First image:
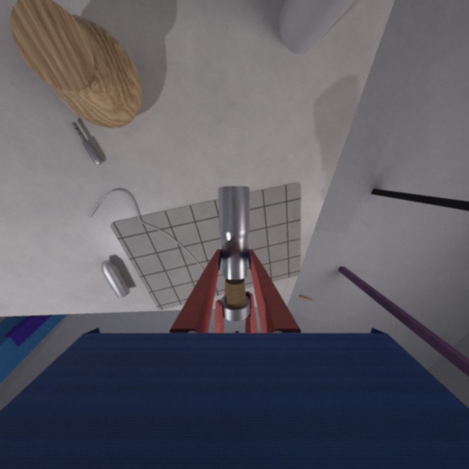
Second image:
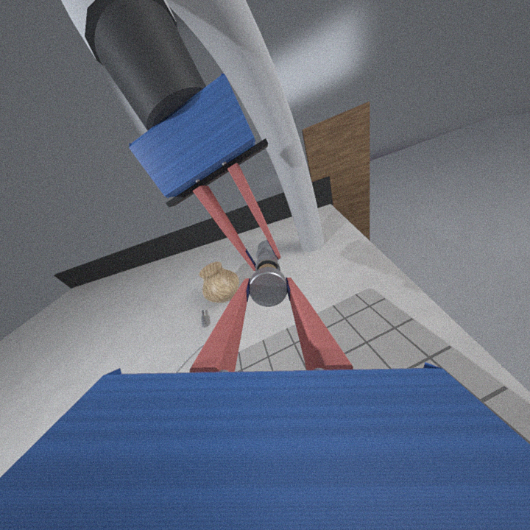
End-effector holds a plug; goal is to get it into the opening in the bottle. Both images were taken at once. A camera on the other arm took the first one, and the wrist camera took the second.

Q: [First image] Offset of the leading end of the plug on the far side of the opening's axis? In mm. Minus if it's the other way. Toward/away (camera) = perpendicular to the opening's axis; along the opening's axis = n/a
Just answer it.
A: 0.1
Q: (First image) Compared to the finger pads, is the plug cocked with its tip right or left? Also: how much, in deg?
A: 0°
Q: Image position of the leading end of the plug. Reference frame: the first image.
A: (234, 279)
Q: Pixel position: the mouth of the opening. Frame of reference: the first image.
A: (235, 273)
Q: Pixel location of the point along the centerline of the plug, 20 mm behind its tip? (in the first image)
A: (235, 294)
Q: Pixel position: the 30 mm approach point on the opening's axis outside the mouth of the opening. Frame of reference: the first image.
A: (235, 295)
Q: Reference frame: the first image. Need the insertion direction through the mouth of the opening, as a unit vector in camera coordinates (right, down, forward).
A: [-0.01, -0.99, -0.17]
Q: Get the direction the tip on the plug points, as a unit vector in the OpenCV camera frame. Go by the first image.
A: [-0.01, -0.99, -0.17]
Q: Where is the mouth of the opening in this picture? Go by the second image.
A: (267, 270)
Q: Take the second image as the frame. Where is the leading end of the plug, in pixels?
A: (267, 273)
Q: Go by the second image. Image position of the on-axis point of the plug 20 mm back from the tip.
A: (267, 280)
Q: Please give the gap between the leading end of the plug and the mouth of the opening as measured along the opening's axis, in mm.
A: 8.6
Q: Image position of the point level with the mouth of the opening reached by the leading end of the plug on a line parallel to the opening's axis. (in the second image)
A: (267, 270)
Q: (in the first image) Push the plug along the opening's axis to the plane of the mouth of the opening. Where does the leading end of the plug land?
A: (234, 273)
